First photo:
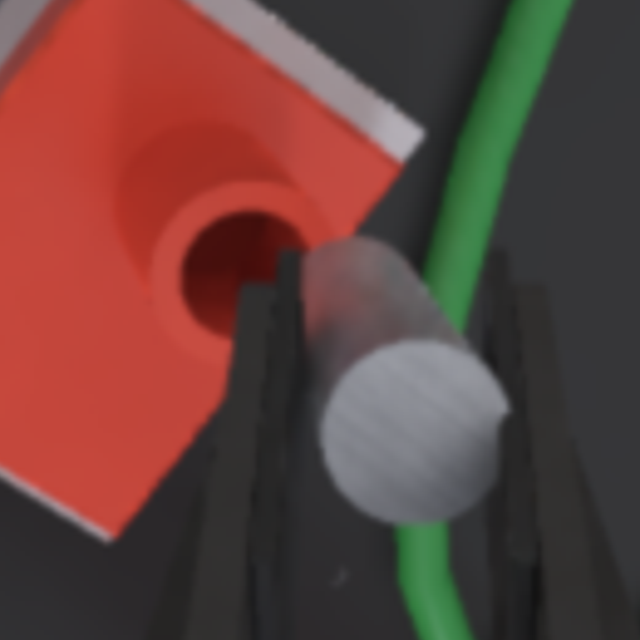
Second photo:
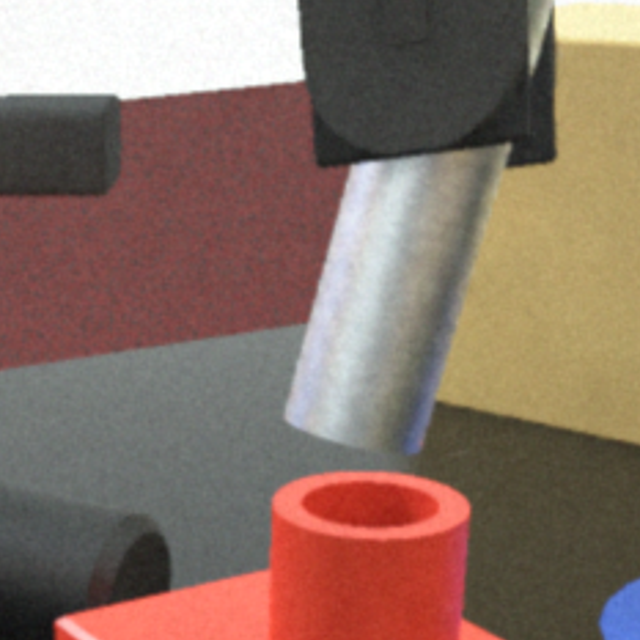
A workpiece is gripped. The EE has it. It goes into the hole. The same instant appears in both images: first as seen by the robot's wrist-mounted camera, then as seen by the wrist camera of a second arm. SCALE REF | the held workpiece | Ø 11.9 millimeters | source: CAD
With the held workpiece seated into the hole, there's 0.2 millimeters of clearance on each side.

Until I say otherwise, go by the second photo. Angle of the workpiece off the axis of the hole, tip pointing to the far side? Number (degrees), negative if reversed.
-8

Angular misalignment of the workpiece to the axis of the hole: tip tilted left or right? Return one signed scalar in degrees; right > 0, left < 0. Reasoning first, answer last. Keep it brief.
Tip at (351, 432)
20 mm back along its center line: (416, 203)
If it were straight, that would be at (363, 201)
The difference has a component of 53.9 px right
At about 12.43 px/mm, that's 53.9 / 12.43 = 4.3 mm
Its tail end leans asin(4.3 / 20) = 12° that way, so its tip points left
=> -12

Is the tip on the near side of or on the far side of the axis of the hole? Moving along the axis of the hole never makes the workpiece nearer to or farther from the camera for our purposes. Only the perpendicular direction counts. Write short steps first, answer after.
The second photo: tip at (351, 432), hole at (369, 503)
The first photo: tip at (352, 305), hole at (246, 275)
Let g be the gap along the axis, d the offset away from the second photo's camera, and s the offset to the right in the second photo
s ≈ -1.9 mm
In the second photo it looks 6.1 mm out along the axis: 0.94 g + 0.35 d = 6.1
In the first photo it looks 6.1 mm across the axis (right is positive): -0.95 d + 0.3 s = 6.1
Solving: g = 9.1 mm, d = -7.0 mm
=> Near side
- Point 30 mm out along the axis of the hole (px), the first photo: (331, 402)
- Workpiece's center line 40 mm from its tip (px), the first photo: (403, 406)
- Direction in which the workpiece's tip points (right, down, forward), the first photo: [-0.10, -0.14, 0.98]
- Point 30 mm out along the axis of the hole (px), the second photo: (387, 174)
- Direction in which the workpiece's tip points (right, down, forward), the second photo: [-0.20, 0.93, 0.31]
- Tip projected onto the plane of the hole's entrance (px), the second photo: (347, 530)
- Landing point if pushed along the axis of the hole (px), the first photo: (325, 271)
